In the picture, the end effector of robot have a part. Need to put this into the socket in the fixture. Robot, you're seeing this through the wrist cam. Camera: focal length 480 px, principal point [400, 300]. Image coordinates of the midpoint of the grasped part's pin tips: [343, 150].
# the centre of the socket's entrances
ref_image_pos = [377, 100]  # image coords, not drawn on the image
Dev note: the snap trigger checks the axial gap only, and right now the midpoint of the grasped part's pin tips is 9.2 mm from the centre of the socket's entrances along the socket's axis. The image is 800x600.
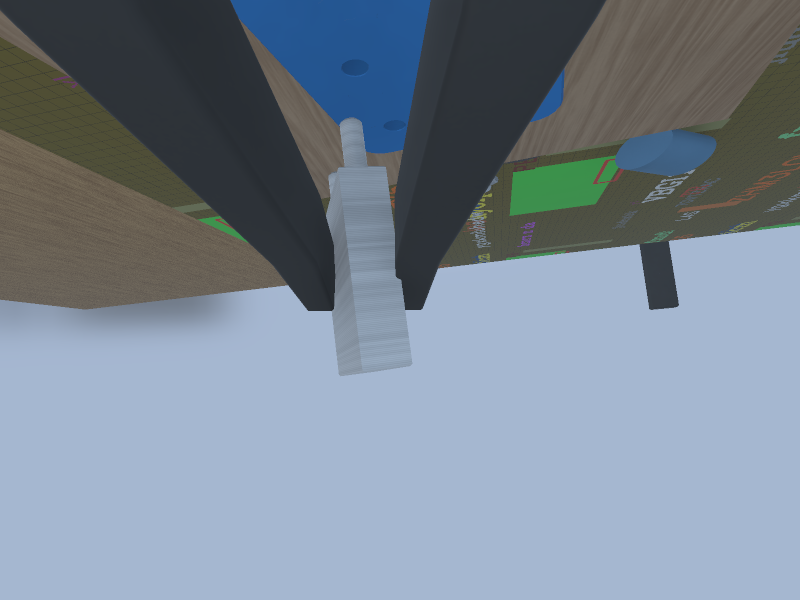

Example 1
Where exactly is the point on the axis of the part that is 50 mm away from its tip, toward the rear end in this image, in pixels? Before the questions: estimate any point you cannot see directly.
[368, 356]
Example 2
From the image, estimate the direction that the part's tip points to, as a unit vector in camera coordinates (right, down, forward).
[-0.13, -0.98, 0.14]
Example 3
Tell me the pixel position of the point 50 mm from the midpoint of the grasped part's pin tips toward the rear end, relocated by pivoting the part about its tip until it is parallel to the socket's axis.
[357, 358]
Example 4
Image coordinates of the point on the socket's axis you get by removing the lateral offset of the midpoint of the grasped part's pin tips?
[380, 137]
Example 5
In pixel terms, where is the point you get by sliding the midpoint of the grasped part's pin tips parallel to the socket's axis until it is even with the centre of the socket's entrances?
[340, 115]
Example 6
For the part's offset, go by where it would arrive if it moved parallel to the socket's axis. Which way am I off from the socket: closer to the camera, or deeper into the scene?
Deeper into the scene.
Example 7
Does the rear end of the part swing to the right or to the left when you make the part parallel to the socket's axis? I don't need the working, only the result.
Left
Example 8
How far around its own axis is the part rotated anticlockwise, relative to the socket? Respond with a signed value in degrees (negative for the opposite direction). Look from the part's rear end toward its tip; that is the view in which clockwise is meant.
-31
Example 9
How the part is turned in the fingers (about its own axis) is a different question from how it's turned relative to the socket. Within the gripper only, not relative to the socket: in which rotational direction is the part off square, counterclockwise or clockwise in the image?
Clockwise
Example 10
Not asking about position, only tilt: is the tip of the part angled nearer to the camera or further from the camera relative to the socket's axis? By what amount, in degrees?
Further, 1°
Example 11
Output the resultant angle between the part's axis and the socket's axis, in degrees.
3°
